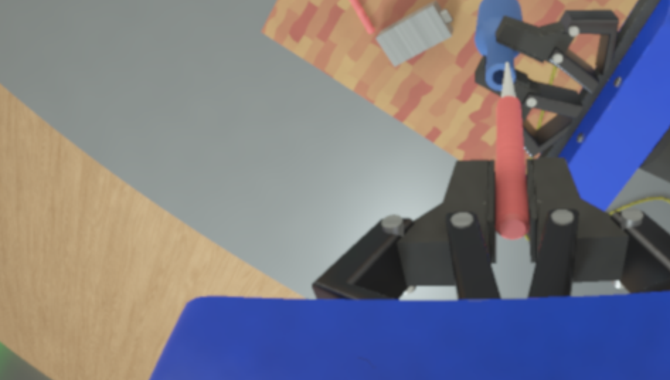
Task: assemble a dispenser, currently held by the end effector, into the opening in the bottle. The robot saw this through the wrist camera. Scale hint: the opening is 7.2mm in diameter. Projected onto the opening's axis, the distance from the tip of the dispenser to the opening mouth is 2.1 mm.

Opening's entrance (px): (500, 77)
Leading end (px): (507, 63)
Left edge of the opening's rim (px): (491, 77)
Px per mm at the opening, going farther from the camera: 2.2
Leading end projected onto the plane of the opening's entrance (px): (507, 61)
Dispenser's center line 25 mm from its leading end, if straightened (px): (508, 88)
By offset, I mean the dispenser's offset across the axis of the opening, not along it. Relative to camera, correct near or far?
Far
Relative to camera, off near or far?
Near
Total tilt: 0 degrees
